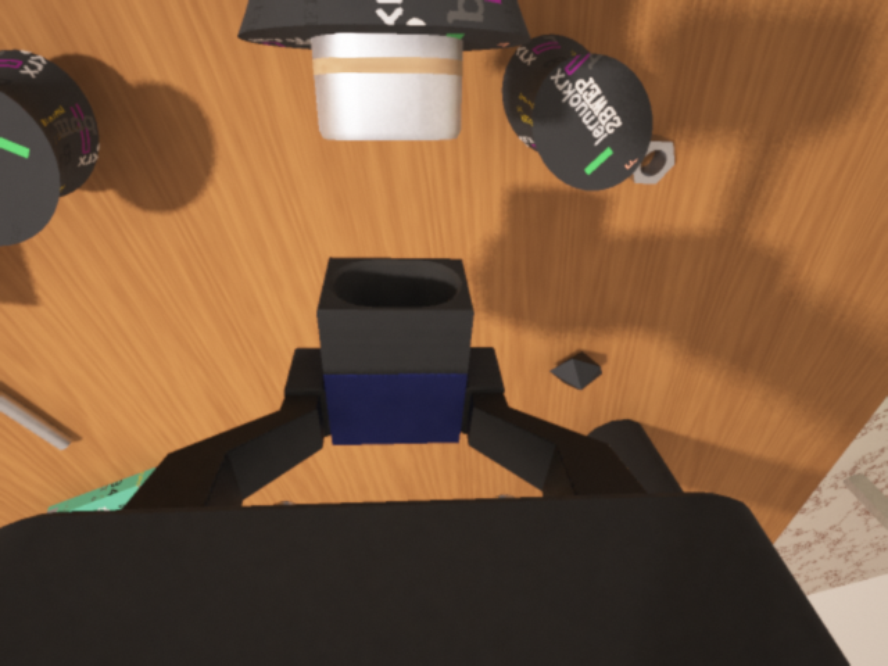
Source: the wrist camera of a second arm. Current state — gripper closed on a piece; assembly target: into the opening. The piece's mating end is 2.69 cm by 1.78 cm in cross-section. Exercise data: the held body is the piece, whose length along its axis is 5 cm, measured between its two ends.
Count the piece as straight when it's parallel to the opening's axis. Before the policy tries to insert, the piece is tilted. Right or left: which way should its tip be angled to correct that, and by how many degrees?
Left, 2 degrees
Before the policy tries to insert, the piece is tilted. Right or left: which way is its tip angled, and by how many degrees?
Right, 2 degrees
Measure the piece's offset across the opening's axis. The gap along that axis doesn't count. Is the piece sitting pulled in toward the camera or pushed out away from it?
Pushed out away from the camera, 5.3 mm.
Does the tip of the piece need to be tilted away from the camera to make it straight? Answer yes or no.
yes
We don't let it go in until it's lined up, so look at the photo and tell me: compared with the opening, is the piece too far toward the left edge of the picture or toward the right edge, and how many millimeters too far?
Toward the left edge, 1.0 mm
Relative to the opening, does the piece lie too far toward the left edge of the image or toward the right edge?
It lies too far toward the left edge.
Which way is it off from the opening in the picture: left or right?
Left
